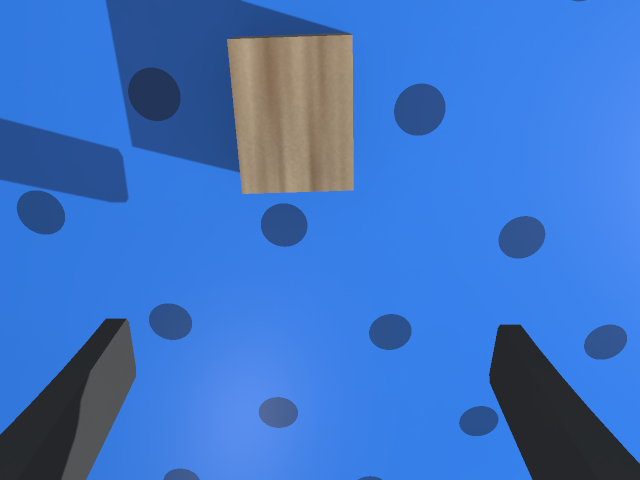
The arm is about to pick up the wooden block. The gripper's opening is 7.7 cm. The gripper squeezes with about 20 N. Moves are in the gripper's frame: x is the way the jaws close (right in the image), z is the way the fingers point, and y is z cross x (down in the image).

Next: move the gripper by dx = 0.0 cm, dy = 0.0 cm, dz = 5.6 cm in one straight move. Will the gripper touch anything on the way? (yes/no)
yes
